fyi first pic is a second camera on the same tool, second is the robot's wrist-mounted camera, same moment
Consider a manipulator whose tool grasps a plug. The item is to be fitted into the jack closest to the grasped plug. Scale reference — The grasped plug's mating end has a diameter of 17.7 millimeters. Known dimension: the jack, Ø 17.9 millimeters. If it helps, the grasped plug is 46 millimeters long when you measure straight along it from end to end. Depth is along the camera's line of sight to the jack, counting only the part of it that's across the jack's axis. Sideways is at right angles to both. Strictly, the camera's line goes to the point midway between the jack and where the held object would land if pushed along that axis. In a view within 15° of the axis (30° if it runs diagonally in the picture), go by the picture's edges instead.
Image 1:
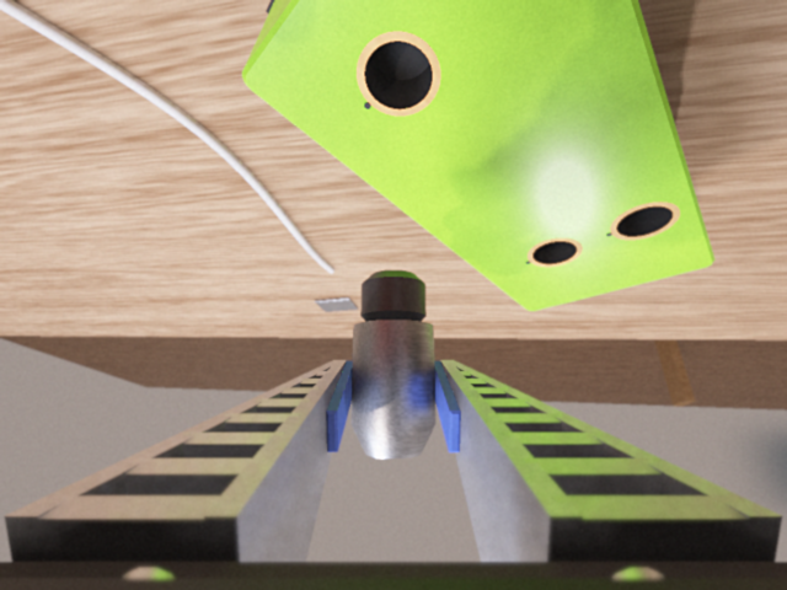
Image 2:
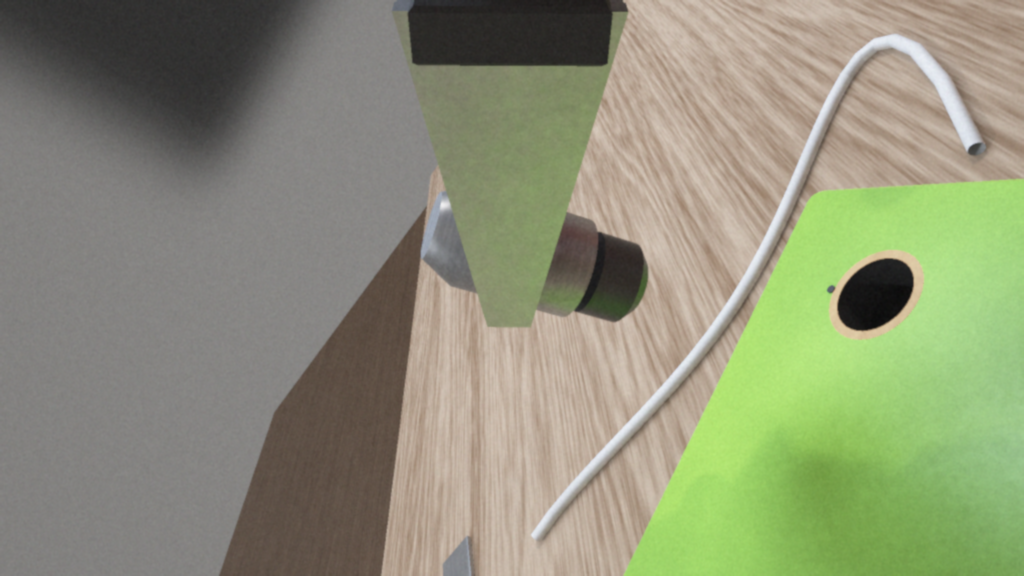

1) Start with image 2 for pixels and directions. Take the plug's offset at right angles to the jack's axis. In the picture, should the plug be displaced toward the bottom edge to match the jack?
No
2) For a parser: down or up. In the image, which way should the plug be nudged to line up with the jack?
up
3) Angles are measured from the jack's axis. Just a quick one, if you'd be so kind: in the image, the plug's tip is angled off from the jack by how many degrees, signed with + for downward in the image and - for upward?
-15°
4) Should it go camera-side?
Yes.
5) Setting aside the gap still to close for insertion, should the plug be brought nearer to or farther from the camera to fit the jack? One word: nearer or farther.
nearer
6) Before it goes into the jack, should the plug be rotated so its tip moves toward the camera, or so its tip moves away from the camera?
It should be rotated so its tip moves away from the camera.
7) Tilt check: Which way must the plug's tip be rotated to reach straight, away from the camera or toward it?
The tip must be rotated 3° away from the camera.
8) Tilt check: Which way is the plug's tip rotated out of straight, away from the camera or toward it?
The tip is rotated 3° toward the camera.
